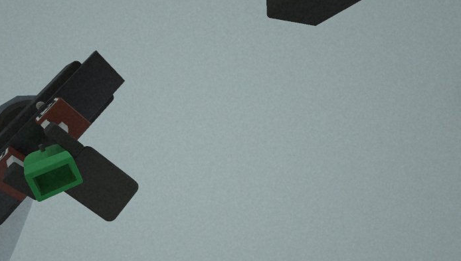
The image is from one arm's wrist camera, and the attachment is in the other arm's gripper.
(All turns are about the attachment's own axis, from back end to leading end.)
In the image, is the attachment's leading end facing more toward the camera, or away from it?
Toward

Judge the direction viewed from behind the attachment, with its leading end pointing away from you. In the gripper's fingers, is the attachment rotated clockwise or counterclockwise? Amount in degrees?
Counterclockwise, 28°
